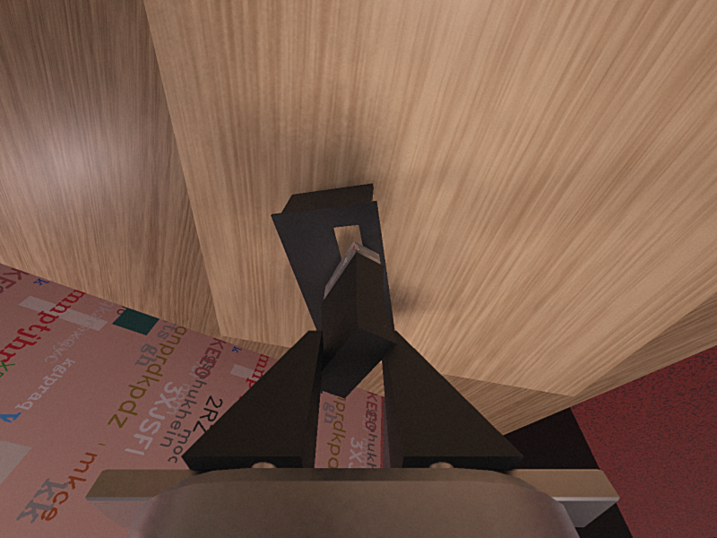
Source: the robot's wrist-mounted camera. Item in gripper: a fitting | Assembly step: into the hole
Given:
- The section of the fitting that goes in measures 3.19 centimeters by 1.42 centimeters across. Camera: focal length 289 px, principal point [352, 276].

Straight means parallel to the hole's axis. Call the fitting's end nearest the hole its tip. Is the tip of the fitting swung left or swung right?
It's swung left.
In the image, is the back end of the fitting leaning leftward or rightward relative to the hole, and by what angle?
Rightward, 4°
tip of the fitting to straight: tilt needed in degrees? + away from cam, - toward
-7°
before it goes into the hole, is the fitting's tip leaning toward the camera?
no
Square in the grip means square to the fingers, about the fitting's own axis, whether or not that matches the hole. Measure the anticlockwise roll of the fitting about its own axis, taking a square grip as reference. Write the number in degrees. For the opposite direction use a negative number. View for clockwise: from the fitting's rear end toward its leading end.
-30
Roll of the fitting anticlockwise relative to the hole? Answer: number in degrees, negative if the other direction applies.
-40
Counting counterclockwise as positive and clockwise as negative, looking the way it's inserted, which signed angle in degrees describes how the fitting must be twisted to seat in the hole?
40°
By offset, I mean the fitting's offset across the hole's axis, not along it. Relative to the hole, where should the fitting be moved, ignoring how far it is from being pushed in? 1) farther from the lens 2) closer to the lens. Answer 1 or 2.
2
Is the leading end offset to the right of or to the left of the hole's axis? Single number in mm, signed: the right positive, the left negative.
+0.7
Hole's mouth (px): [351, 250]
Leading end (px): [351, 255]
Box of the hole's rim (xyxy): [332, 224, 367, 273]
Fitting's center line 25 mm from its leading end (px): [351, 279]
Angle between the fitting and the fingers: 0 degrees
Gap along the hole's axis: 1.3 mm
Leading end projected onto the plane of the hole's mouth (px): [351, 253]
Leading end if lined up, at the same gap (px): [350, 251]
